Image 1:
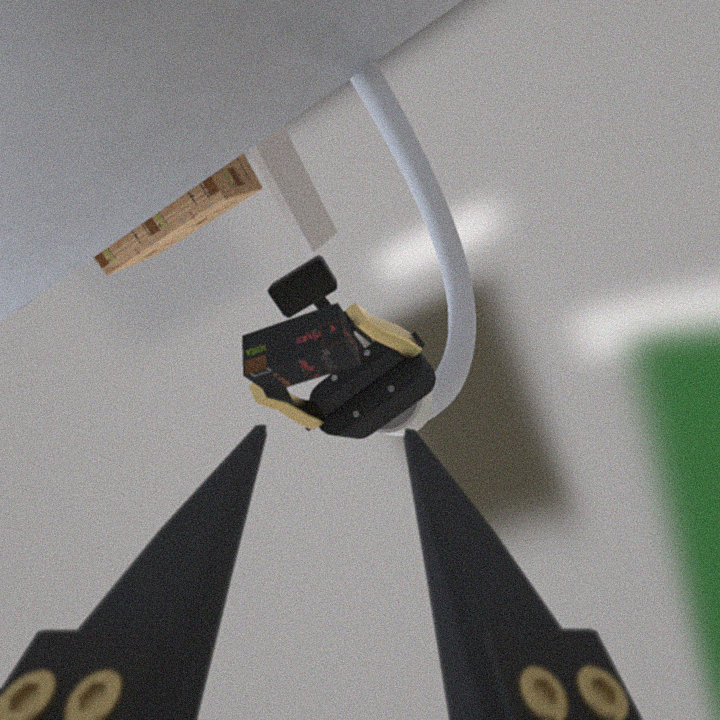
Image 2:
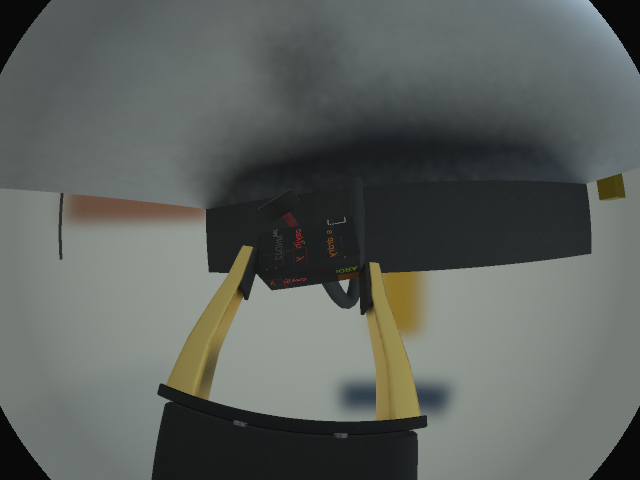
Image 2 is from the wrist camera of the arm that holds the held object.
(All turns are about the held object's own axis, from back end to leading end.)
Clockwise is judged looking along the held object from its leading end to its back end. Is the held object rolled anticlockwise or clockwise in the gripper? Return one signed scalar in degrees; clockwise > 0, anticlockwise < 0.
17

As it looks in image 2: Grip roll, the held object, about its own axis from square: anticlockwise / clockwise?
anticlockwise
